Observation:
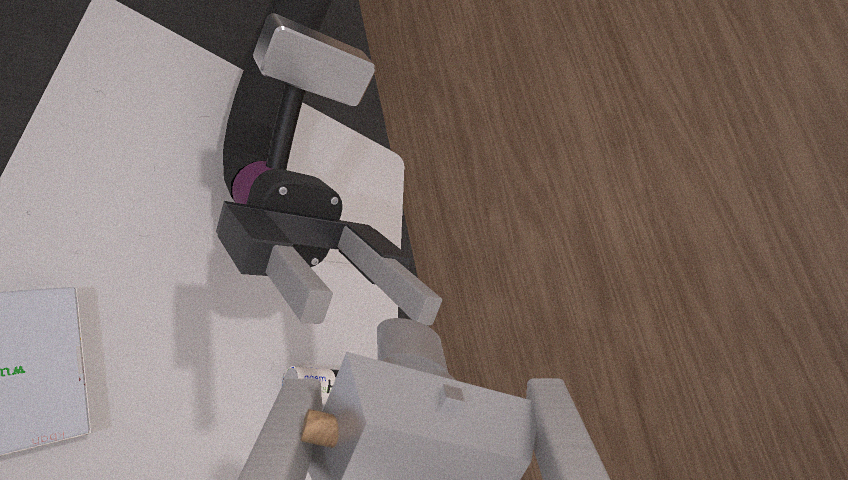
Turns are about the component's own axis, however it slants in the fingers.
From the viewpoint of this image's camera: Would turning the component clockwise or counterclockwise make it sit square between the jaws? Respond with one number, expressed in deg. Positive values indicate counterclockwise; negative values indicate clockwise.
22
